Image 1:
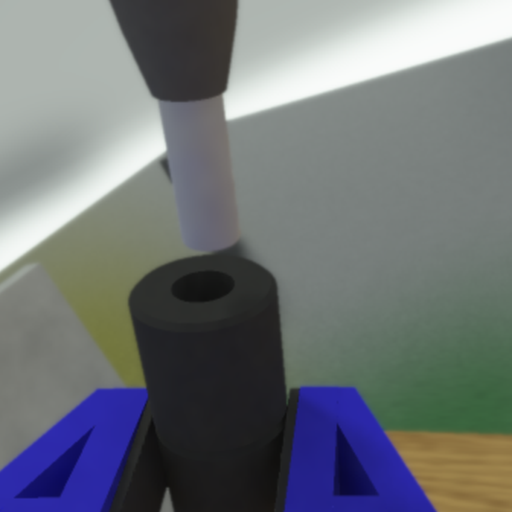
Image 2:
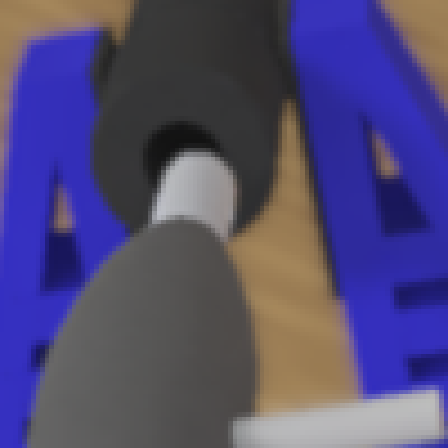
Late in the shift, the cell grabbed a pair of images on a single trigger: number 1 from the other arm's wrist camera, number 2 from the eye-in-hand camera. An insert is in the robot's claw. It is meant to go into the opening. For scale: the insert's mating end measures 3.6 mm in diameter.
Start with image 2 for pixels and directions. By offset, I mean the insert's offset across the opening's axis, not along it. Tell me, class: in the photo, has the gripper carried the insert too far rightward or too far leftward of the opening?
It has carried it too far rightward.
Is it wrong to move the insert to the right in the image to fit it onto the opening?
Yes
